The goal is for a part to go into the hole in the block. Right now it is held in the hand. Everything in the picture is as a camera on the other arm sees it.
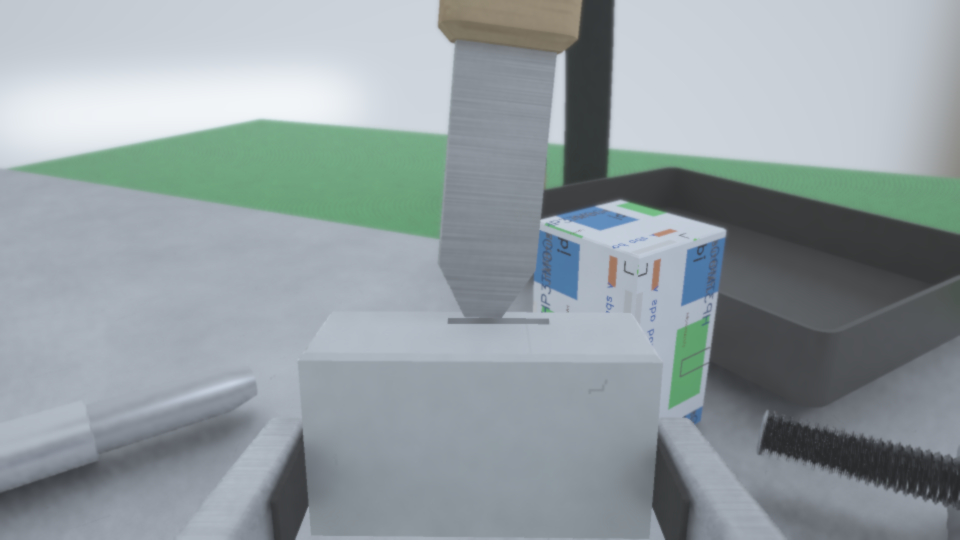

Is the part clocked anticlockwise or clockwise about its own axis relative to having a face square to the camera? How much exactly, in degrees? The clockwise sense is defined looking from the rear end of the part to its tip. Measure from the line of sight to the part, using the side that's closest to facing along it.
anticlockwise, 14°
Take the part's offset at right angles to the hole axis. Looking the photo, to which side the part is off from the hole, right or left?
Left
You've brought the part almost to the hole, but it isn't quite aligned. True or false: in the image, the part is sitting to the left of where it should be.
True
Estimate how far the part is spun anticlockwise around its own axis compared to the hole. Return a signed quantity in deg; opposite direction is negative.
+13
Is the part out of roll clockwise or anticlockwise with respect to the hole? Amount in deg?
anticlockwise, 13°
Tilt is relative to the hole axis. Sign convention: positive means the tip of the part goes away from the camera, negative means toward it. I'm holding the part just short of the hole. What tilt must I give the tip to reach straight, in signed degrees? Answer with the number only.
7
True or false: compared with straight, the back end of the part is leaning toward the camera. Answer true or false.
false
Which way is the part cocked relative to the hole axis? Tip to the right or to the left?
left
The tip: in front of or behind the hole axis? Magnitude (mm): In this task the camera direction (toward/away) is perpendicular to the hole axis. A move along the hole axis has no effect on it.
behind, 0.3 mm
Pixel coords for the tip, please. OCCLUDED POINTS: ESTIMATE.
(482, 317)
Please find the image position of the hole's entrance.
(498, 321)
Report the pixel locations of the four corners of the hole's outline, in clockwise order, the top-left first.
(447, 317), (549, 318), (550, 324), (446, 323)
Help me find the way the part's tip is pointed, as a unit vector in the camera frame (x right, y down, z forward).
[-0.09, 0.99, 0.15]
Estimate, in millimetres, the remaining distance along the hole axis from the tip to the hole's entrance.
0.5 mm
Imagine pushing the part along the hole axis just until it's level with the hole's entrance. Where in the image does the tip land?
(482, 320)
